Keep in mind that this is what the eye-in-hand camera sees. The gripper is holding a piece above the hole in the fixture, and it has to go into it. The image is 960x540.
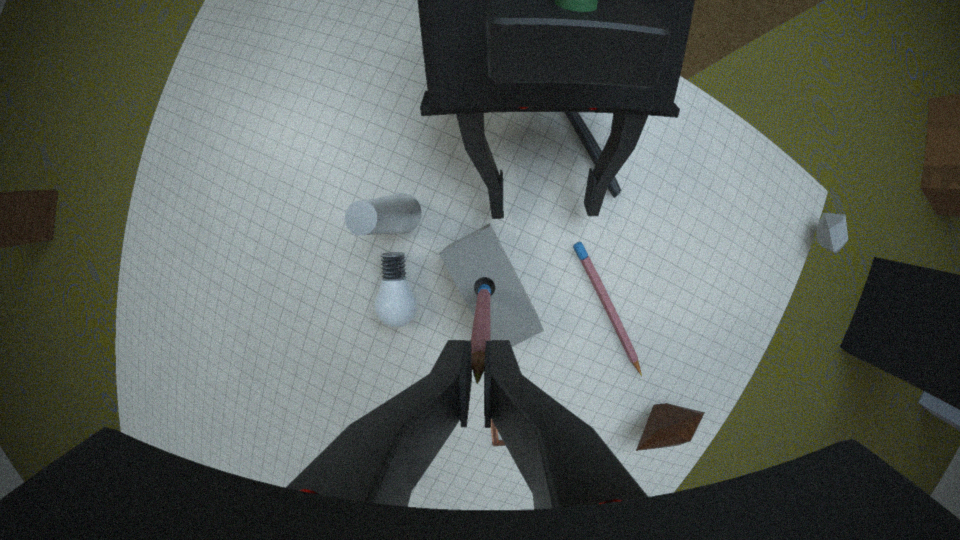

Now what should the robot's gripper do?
It's lined up and straight, so guide it straight in.
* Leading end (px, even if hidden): (484, 289)
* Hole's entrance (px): (484, 287)
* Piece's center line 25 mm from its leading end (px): (483, 300)
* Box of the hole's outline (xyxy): [473, 277, 495, 298]
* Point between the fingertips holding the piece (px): (478, 360)
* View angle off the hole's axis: 12.4 deg
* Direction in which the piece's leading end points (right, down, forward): [0.00, -0.14, 0.99]
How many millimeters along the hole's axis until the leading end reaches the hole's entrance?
Can't tell exactly from nearly end-on: about 0 to 11 mm. A look from the side would help.
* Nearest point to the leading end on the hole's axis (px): (484, 288)
